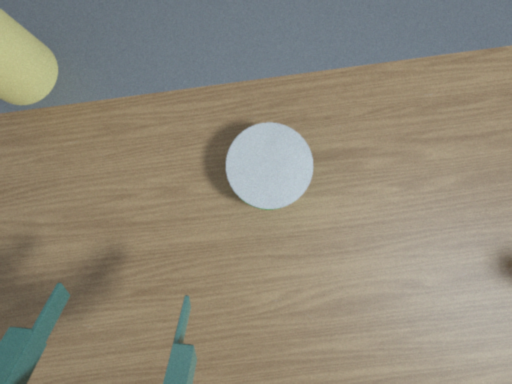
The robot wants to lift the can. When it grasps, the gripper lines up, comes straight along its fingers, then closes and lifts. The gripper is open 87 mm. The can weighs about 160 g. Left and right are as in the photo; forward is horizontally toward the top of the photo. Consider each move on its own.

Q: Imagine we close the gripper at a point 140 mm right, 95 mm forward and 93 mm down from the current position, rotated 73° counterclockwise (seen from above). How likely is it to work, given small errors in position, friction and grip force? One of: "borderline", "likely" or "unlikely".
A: unlikely

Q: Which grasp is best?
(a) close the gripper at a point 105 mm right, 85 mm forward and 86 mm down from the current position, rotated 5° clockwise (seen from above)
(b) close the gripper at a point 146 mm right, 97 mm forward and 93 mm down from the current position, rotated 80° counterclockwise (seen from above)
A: (a)

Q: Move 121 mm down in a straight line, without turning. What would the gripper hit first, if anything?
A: The table

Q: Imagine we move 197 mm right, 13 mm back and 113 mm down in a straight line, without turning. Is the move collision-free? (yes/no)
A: no

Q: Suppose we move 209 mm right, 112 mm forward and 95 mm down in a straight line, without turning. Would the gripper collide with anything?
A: Yes.
